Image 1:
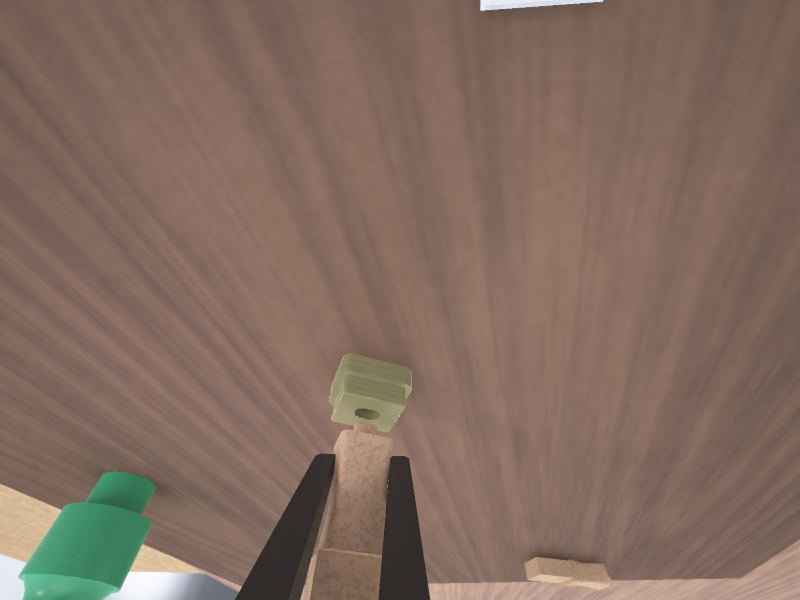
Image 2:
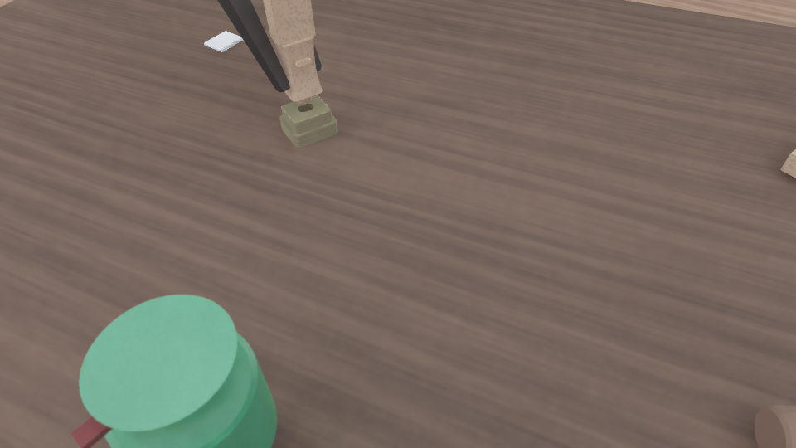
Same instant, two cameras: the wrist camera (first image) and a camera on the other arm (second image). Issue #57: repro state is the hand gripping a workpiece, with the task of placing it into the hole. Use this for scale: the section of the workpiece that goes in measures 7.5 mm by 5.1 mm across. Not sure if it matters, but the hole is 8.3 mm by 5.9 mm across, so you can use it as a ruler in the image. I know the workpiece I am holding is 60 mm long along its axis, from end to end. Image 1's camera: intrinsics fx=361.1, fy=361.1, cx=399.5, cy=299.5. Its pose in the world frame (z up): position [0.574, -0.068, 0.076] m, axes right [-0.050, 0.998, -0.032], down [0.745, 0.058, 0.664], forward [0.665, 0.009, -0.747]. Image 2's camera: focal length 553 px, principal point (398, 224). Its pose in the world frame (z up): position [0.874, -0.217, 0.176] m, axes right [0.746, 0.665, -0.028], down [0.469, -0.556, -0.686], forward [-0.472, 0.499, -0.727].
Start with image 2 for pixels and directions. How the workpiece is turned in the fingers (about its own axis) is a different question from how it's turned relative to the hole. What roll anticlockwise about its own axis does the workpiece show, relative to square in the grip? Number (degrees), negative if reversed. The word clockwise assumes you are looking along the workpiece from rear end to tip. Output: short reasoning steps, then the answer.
Across its tip, its midline runs from (297, 102) to (311, 98)
Square in the fingers, that would run from (299, 104) to (309, 97)
So it's rolled about 20° clockwise
Final answer: -20
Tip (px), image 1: (365, 426)
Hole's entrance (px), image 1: (367, 414)
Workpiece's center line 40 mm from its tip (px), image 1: (347, 587)
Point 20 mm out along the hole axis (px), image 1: (359, 478)
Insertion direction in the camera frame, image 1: [0.03, -0.66, 0.75]
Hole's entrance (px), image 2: (305, 107)
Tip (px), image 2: (304, 100)
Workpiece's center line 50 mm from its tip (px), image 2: (287, 3)
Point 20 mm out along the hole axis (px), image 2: (299, 72)
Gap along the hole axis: 4.3 mm
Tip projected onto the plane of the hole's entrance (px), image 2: (305, 107)
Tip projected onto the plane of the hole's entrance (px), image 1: (367, 414)
